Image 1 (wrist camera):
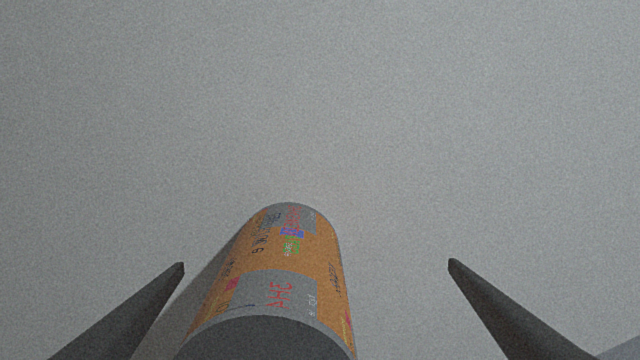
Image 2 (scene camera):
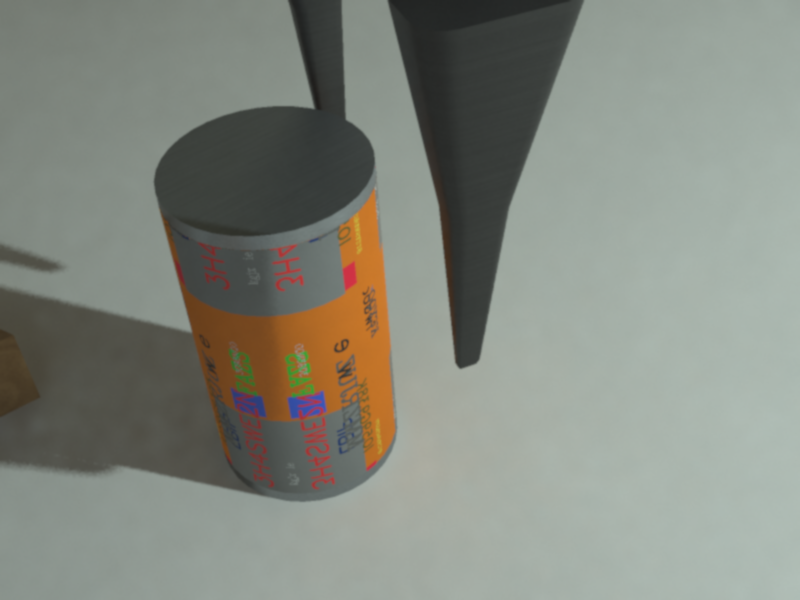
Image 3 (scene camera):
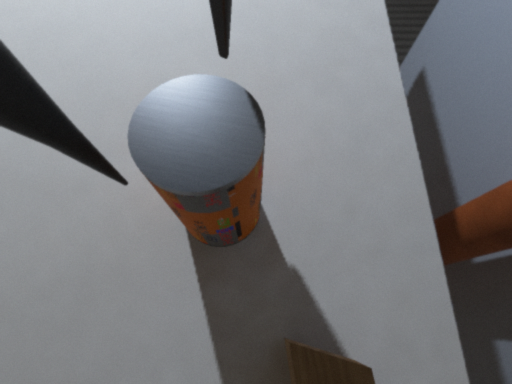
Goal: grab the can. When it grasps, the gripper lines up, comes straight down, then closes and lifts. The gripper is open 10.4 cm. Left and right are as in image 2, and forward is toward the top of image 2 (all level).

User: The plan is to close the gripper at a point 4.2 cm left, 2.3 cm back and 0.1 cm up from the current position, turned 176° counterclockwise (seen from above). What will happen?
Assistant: A finger hits the can on the way in.
